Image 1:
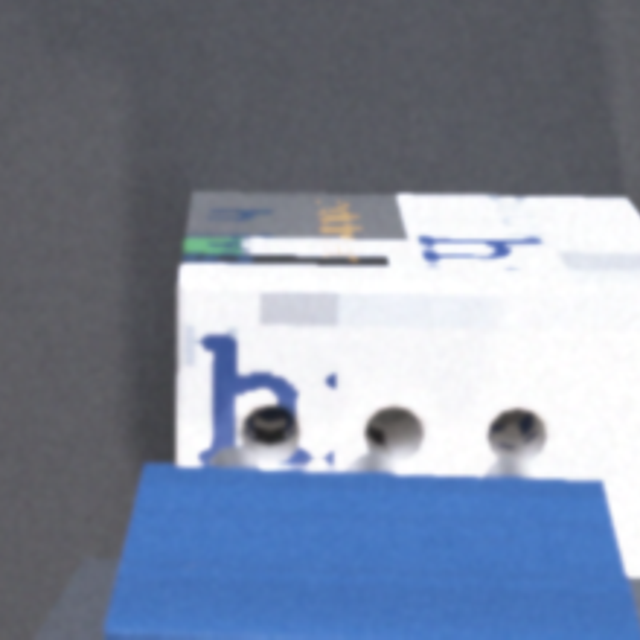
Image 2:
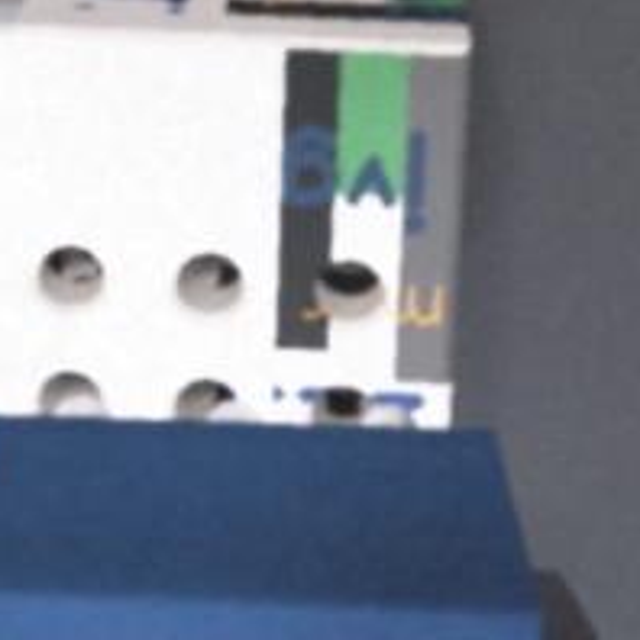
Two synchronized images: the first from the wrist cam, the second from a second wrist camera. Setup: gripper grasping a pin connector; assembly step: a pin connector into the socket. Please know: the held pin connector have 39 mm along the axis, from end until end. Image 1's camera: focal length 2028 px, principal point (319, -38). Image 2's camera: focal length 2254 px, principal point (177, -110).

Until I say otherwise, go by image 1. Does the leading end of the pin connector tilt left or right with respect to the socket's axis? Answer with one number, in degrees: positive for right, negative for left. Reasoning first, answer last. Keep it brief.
Leading end at (369, 539)
10 mm back along its center line: (369, 597)
If it were straight, that would be at (375, 588)
The difference has a component of 7.5 px left
At about 12.04 px/mm, that's 7.5 / 12.04 = 0.6 mm
Its back end leans asin(0.6 / 10) = 3° that way, so its leading end points right
=> 3
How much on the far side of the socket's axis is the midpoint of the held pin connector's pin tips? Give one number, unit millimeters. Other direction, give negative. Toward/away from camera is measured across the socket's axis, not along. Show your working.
Image 1: leading end at (369, 539), socket at (392, 497)
Image 2: leading end at (233, 499), socket at (207, 349)
Let g be the gap along the axis, d the offset away from image 1's camera, and s the offset to the right in image 1
s ≈ -2.7 mm
In image 1 it looks 3.2 mm out along the axis: 0.37 g + 0.93 d + 0.02 s = 3.2
In image 2 it looks 11.2 mm out along the axis: 0.46 g - 0.85 d + 0.23 s = 11.2
Solving: g = 18.5 mm, d = -3.9 mm
=> -3.9
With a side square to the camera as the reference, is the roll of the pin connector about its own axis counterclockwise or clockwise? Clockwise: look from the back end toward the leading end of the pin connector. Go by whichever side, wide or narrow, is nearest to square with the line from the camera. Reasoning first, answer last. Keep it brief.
Across its leading end, its midline runs from (214, 534) to (524, 545)
Square to the camera, that would run from (214, 538) to (525, 541)
So it's rolled about 2° clockwise
=> clockwise
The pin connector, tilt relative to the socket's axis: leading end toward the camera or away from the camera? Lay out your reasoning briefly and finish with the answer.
If it were straight, the pin connector would be seen about 23° from end-on
It's seen about 27° from end-on
Its back end leans 27 - 23 = 4° away from the camera, so its leading end points toward the camera
=> toward
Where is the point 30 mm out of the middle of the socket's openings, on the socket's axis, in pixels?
(415, 636)
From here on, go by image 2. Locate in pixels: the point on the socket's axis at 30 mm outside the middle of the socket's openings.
(181, 539)
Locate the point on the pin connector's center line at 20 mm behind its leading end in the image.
(233, 630)
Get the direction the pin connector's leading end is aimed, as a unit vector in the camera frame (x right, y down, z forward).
[0.02, -0.20, 0.98]
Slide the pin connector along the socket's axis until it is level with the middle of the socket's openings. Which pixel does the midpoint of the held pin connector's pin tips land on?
(244, 387)
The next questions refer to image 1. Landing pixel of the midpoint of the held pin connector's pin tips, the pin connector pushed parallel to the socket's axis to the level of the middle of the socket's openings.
(359, 463)
